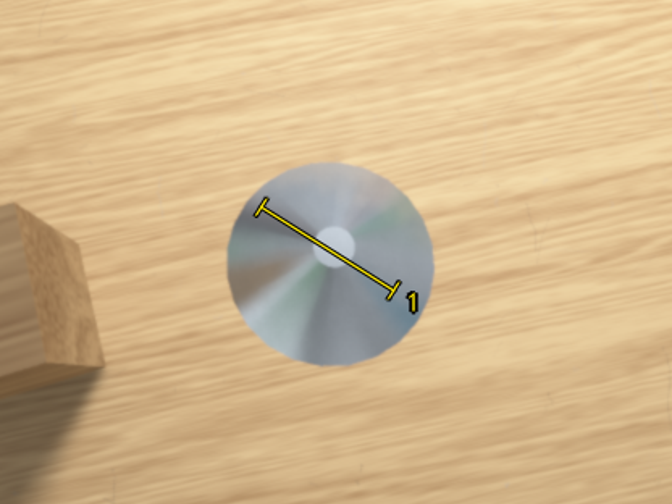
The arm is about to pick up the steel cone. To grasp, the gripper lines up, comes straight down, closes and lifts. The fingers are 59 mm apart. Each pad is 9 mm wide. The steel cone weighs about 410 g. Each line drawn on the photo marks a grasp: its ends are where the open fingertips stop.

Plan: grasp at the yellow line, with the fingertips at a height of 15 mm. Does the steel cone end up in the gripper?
No
